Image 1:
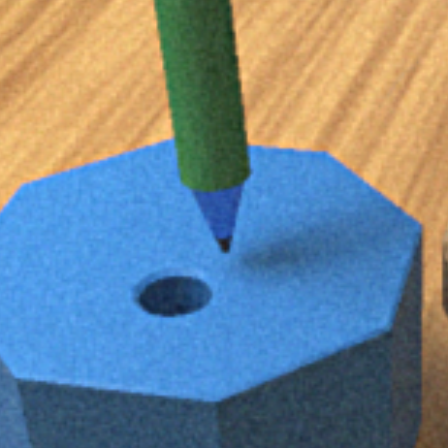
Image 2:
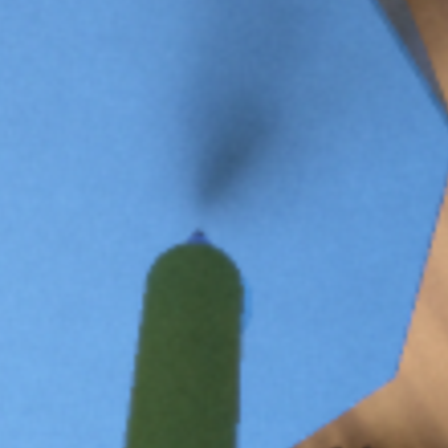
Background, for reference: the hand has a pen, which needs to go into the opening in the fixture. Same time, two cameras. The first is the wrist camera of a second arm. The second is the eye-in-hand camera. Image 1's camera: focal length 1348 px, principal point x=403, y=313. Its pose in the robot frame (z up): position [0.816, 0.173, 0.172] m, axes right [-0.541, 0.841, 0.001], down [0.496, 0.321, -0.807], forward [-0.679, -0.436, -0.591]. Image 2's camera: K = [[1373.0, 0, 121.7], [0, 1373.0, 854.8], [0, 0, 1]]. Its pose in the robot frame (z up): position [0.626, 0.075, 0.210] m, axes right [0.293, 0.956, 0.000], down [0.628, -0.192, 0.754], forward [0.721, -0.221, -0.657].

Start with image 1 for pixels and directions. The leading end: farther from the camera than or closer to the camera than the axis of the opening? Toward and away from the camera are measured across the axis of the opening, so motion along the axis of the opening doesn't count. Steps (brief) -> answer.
Image 1: leading end at x=225, y=251, opening at x=174, y=291
Image 2: leading end at x=198, y=235, opening at x=199, y=307
Let g be the gap along the axis, d the offset away from image 1's camera, and s the offset to the right in image 1
s ≈ 7.8 mm
In image 1 it looks 4.9 mm out along the axis: 0.82 g + 0.57 d - 0.01 s = 4.9
In image 2 it looks -7.1 mm out along the axis: 0.46 g - 0.53 d - 0.71 s = -7.1
Solving: g = 2.5 mm, d = 5.1 mm
Answer: Farther
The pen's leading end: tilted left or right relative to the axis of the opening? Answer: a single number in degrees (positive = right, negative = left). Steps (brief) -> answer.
Leading end at x=225, y=251
30 mm back along its center line: x=199, y=56
If it were straight, that would be at x=208, y=61
The difference has a component of 7.5 px left
At about 7.63 px/mm, that's 7.5 / 7.63 = 1.0 mm
Its rear end leans asin(1.0 / 30) = 2° that way, so its leading end points right
Answer: 2
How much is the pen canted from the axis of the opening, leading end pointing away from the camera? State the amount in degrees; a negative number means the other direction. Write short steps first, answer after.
If it were straight, the pen would be seen about 57° from end-on
It's seen about 61° from end-on
Its rear end leans 61 - 57 = 4° farther from the camera, so its leading end points closer to the camera
Answer: -4
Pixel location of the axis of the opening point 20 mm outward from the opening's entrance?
x=160, y=168
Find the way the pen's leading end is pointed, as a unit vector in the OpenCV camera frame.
[0.04, 0.84, 0.54]
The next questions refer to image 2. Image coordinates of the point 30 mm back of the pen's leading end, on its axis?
x=186, y=382
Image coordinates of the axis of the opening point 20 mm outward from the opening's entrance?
x=206, y=402
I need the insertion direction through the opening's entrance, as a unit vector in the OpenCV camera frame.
[0.00, -0.75, 0.66]
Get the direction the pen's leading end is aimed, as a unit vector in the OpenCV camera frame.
[0.07, -0.75, 0.66]
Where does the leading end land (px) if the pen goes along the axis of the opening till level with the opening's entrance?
x=197, y=224
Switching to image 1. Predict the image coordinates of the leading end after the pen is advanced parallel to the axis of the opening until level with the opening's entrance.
x=227, y=265
